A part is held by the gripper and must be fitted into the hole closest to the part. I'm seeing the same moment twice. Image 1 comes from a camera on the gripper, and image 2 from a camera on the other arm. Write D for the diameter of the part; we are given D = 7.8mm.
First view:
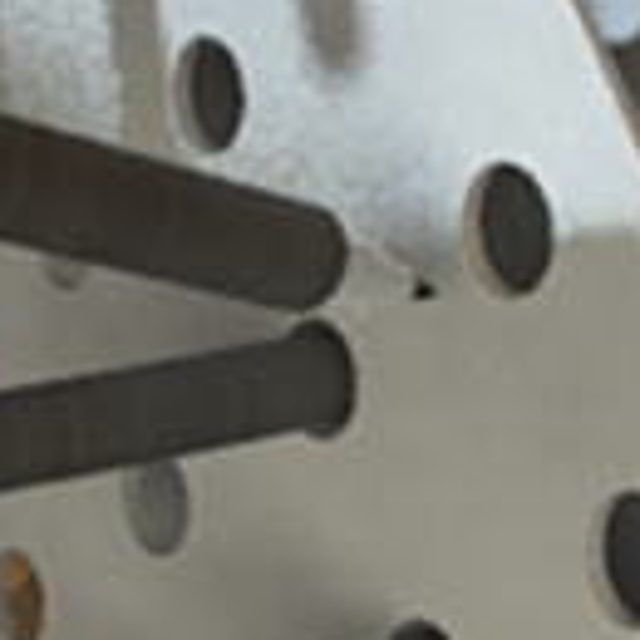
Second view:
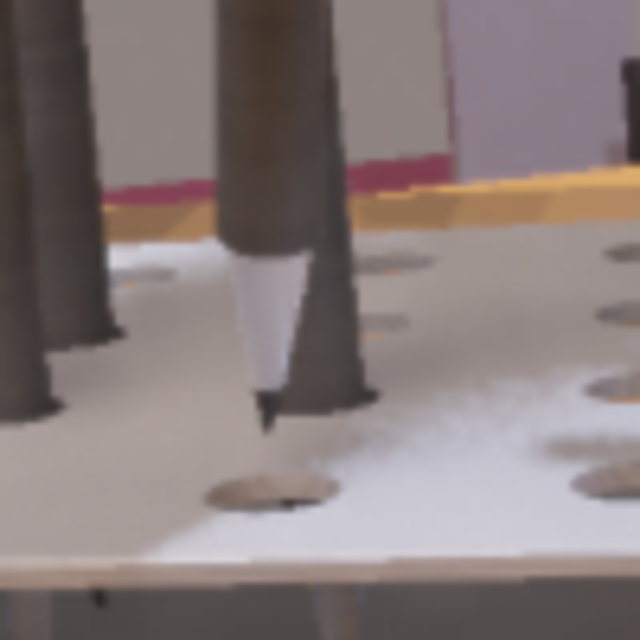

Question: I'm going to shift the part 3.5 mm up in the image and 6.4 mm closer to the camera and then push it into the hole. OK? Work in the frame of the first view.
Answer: No. Tilt the part's back end 13.9° down in the image and 15.9° farther from the camera, pivoting on its leading end. Then make that move, and guide it straight in.
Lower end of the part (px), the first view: (433, 293)
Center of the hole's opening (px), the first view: (506, 230)
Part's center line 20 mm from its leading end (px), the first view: (284, 253)
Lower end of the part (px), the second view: (267, 431)
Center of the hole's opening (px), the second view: (272, 492)
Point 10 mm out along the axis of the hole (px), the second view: (259, 357)
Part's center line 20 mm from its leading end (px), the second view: (268, 201)
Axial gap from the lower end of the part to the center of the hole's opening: 2.7 mm
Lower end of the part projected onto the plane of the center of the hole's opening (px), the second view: (270, 465)
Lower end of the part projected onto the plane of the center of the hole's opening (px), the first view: (457, 288)
